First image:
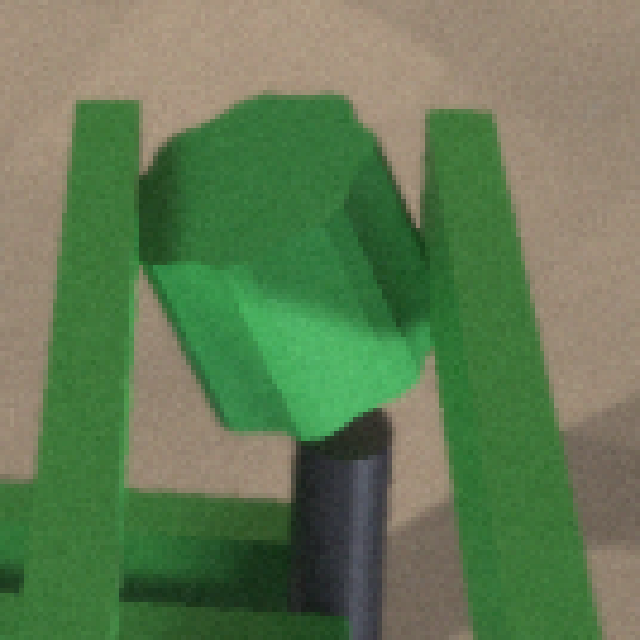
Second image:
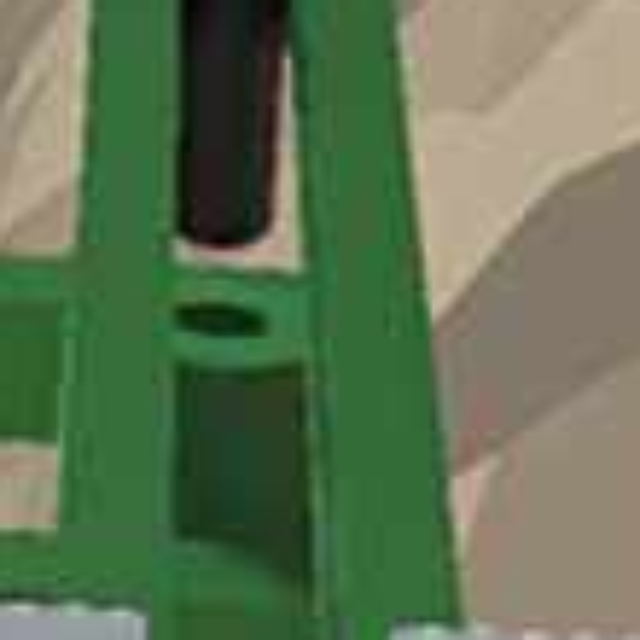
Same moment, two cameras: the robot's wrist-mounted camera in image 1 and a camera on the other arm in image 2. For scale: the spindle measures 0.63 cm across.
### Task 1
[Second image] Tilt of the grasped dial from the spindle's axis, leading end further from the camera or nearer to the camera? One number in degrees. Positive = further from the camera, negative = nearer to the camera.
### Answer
23
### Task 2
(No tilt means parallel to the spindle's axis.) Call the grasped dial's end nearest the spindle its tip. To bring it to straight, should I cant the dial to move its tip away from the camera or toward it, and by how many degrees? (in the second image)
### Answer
Tip toward the camera, 23°
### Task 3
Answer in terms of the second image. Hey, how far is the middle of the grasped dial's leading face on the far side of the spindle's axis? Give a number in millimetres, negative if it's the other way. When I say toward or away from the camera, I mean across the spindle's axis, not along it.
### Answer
-1.4
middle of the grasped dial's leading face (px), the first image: [324, 345]
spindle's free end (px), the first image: [343, 427]
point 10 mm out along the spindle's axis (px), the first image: [350, 295]
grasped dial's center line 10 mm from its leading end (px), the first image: [266, 221]
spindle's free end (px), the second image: [217, 213]
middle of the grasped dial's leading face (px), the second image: [221, 319]
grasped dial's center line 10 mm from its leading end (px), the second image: [209, 505]
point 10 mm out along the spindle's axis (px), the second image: [208, 363]
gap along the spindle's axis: 5.9 mm
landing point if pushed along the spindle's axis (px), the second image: [226, 230]
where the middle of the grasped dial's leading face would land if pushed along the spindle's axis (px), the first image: [320, 421]
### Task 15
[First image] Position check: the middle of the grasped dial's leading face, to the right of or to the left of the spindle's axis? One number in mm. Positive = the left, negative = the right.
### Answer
1.5
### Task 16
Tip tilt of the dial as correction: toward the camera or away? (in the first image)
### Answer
As correction, the tip should be tilted 3° toward the camera.
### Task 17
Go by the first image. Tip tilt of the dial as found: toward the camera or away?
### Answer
As found, the tip is tilted 3° away from the camera.
